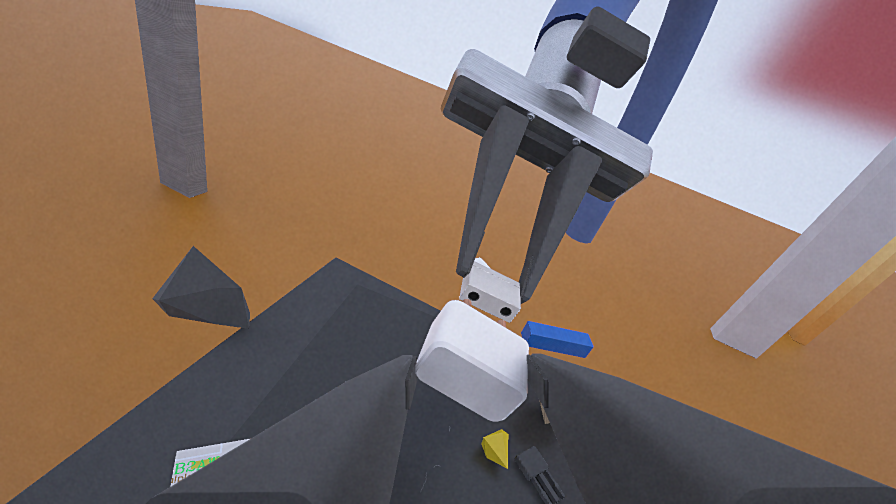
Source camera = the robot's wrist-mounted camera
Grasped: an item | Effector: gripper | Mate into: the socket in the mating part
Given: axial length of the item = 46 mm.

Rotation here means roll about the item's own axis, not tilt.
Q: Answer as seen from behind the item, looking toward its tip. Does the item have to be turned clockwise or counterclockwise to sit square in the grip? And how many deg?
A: Counterclockwise, 30°

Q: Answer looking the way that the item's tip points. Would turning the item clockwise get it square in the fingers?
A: No
